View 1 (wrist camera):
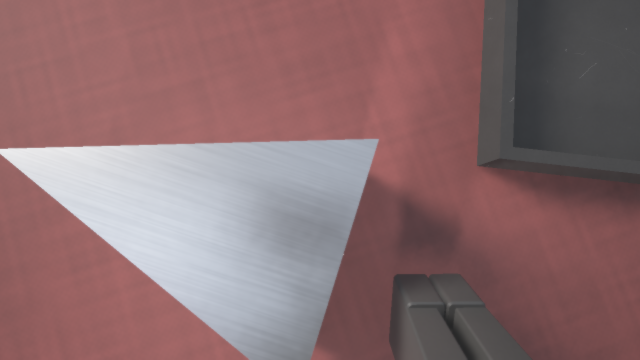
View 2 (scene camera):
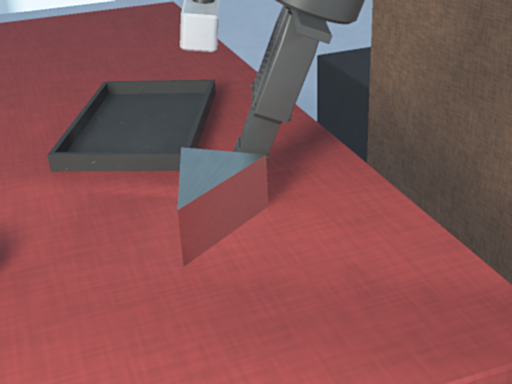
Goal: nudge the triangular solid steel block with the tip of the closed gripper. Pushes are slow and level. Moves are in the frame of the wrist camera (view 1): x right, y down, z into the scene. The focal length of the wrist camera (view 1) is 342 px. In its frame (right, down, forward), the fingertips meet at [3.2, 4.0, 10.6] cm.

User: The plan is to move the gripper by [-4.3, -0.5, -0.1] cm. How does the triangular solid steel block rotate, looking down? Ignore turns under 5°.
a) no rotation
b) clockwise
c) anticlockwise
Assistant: b

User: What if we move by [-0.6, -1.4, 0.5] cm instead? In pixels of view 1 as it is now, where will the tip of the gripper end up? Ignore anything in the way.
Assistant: [399, 260]

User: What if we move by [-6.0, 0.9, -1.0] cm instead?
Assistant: [222, 353]

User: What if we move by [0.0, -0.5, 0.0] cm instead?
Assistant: [424, 293]
